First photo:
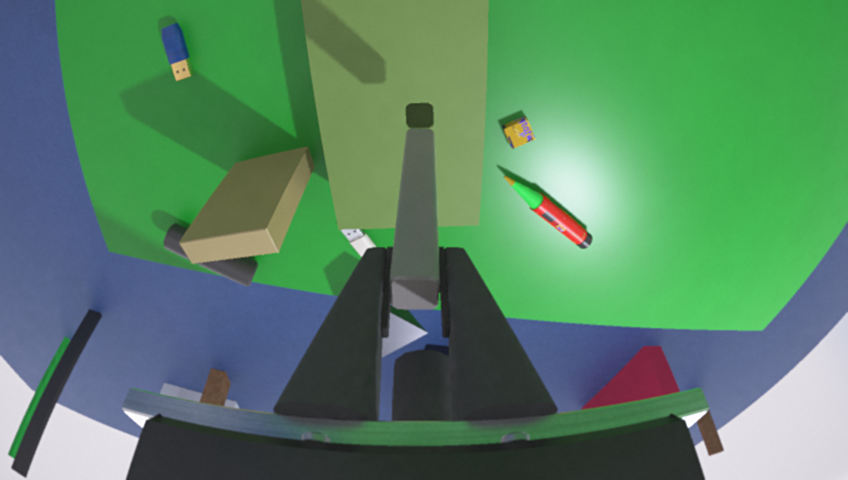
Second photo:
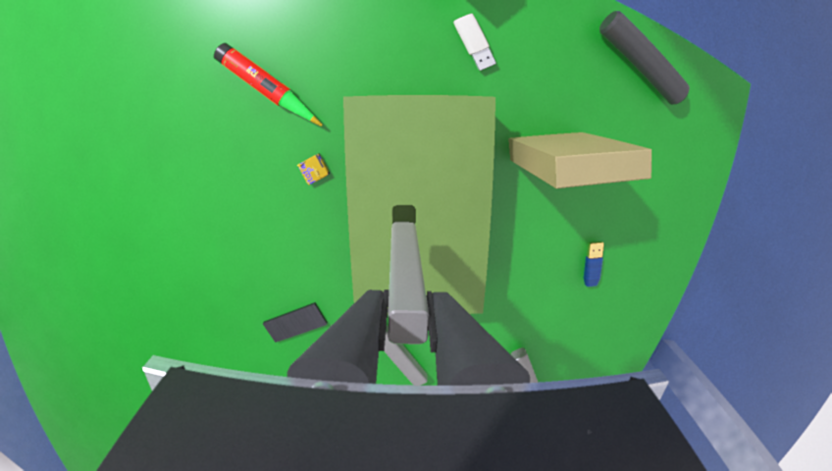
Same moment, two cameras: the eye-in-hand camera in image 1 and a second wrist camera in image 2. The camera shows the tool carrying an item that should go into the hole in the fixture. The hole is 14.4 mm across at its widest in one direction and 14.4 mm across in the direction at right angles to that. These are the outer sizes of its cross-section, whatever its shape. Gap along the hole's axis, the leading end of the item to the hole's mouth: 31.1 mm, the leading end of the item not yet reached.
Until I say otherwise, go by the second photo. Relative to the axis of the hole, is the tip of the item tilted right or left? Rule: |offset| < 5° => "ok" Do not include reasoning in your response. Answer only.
ok
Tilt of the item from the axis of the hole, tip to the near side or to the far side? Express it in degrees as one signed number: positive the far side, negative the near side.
0.7
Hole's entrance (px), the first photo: [419, 115]
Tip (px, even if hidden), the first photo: [420, 141]
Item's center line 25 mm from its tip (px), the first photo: [419, 168]
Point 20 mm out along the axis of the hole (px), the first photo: [419, 130]
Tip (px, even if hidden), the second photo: [403, 233]
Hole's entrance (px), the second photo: [404, 216]
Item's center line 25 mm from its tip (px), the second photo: [404, 250]
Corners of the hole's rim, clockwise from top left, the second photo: [392, 205], [415, 205], [415, 227], [392, 227]
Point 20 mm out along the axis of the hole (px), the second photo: [403, 227]
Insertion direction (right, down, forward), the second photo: [0.00, -0.33, 0.95]
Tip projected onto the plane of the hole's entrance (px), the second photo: [404, 216]
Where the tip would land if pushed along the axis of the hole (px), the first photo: [419, 116]
